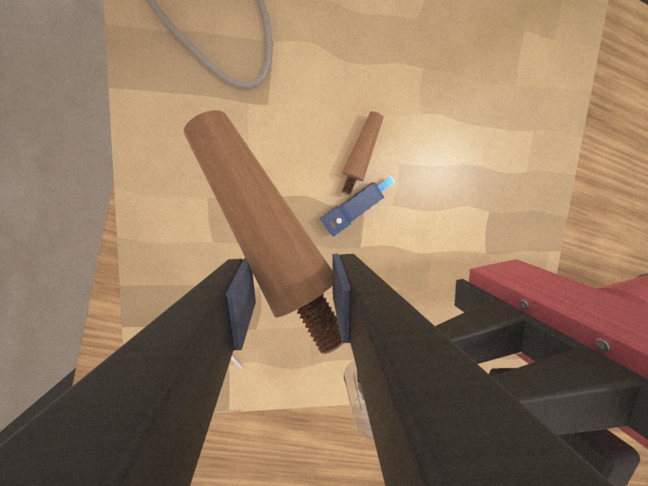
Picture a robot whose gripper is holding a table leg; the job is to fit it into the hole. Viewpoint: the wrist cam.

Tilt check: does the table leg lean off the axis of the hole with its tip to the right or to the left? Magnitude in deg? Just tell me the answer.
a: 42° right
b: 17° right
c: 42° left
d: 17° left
b

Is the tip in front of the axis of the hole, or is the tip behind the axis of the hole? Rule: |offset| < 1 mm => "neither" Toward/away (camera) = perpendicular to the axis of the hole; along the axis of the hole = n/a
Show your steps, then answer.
Tip at (334, 344), hole at (366, 372)
Gap along the axis ≈ 26.5 mm
Pushed straight in, it lands at (349, 407)
Its miss has a component of 30.5 px toward the viewer
Scale that way ≈ 2.34 px/mm
Offset = 30.5 / 2.34 = 13.0 mm
So: in front

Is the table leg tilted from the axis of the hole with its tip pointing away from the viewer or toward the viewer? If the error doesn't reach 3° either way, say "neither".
toward

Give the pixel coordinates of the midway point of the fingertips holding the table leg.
(293, 278)

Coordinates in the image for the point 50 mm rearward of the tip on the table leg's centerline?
(250, 200)

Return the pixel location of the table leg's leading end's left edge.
(320, 351)

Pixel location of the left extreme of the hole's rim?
(353, 375)

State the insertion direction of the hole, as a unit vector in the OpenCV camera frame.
[0.21, 0.92, 0.33]

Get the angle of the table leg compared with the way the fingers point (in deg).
106°

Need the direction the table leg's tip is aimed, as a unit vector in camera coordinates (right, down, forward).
[0.50, 0.87, 0.04]

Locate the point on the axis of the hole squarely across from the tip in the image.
(354, 313)
